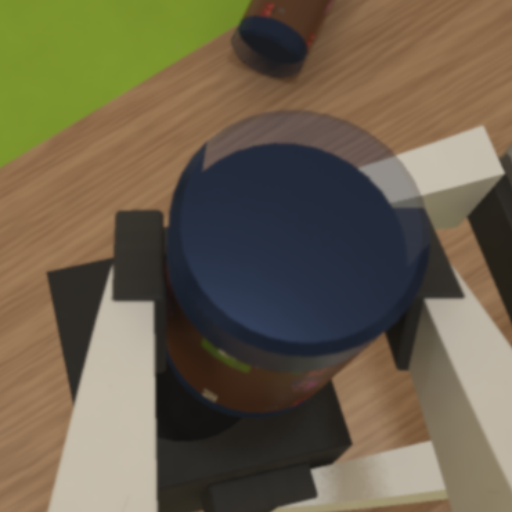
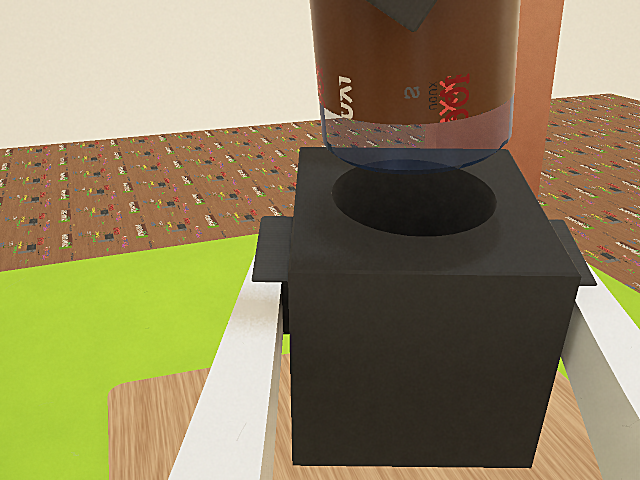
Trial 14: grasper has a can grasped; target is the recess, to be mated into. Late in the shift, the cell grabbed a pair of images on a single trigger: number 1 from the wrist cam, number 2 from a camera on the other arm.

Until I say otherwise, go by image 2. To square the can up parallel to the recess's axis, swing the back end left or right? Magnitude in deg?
right, 5.5°

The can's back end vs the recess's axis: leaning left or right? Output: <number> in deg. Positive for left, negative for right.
5.5

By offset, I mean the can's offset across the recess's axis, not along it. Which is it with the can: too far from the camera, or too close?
Too close to the camera, 16.4 mm.

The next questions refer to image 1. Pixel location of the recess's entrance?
(182, 358)

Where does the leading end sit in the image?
(249, 330)

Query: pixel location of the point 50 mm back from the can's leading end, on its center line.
(275, 276)

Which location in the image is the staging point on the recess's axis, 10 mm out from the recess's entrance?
(183, 348)

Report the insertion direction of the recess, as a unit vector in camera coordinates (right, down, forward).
[0.01, 0.41, 0.91]

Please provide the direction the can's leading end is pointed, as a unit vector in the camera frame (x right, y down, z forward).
[0.00, 0.32, 0.95]

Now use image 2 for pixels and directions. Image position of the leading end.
(415, 138)

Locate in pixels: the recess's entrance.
(413, 193)

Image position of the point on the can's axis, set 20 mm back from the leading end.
(414, 56)

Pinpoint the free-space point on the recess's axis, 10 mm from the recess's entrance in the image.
(416, 161)

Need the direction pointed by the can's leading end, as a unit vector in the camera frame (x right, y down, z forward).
[0.08, 0.86, 0.50]

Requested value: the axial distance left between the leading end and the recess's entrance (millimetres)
23.9 mm

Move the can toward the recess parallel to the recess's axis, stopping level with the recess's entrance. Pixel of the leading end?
(407, 222)

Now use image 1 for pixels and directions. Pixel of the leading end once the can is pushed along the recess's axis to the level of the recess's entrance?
(240, 356)

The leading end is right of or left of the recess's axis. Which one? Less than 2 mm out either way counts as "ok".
right

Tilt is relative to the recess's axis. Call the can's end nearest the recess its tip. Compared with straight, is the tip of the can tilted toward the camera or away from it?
The tip is tilted 5.3° away from the camera.

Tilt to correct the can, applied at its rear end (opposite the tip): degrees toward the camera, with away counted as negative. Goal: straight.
-5.3°
